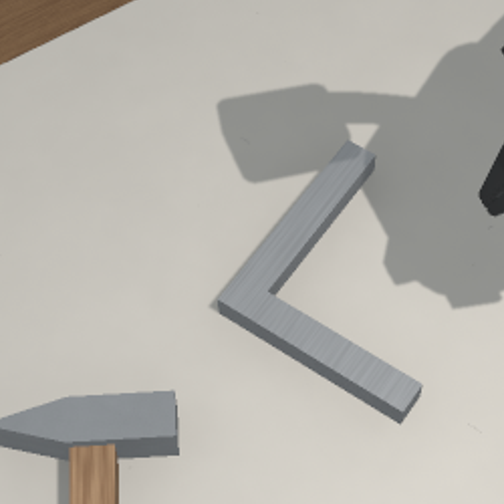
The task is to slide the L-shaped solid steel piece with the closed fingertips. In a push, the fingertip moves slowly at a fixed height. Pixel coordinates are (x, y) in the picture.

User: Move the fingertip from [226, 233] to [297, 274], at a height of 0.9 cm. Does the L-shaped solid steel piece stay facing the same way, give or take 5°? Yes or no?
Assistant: Yes
